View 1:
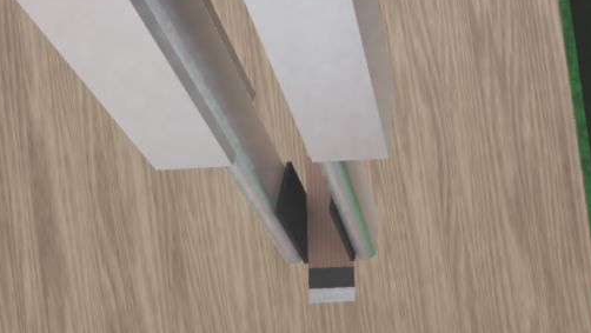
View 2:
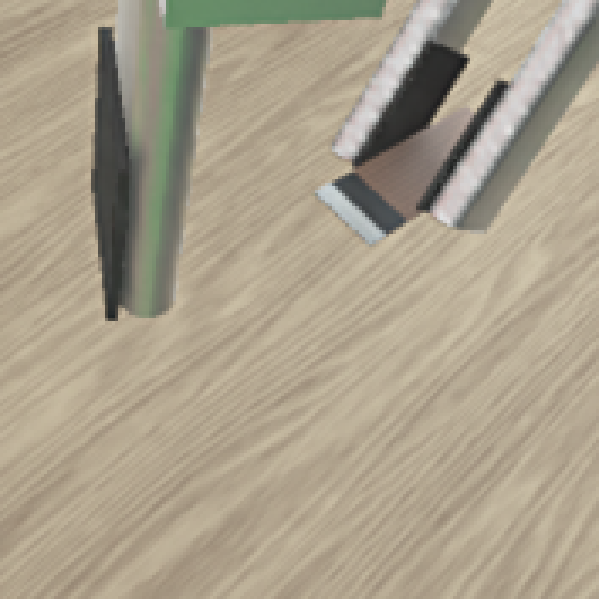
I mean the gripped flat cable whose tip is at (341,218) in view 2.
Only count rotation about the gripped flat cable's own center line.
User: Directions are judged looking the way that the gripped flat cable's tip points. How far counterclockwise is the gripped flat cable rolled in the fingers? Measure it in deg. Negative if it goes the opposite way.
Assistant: 11.4
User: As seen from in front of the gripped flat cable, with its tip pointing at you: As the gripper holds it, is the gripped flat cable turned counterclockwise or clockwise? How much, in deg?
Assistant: clockwise, 11.4 degrees
